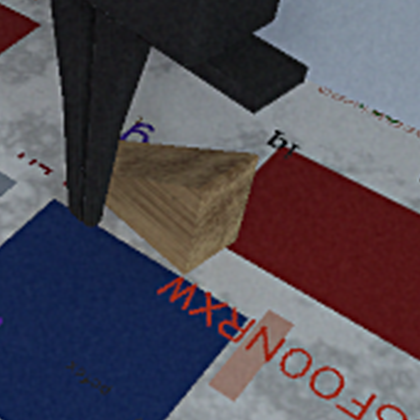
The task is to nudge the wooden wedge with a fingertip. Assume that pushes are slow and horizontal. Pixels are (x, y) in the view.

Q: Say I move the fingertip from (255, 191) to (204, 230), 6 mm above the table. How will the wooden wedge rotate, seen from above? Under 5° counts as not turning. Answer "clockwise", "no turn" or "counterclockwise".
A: clockwise
